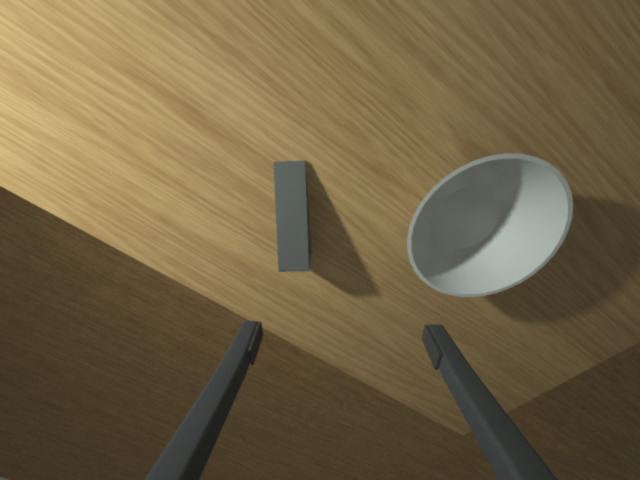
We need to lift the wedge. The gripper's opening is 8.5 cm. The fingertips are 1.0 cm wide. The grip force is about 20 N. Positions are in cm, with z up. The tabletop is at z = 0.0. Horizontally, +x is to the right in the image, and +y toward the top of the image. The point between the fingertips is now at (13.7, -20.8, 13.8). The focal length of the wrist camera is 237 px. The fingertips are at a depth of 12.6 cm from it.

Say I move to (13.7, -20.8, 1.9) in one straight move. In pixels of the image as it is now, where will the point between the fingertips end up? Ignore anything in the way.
(336, 238)

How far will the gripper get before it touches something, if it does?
About 10.8 cm

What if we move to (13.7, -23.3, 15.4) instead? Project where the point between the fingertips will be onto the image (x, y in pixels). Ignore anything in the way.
(340, 390)

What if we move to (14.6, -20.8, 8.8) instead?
(349, 277)
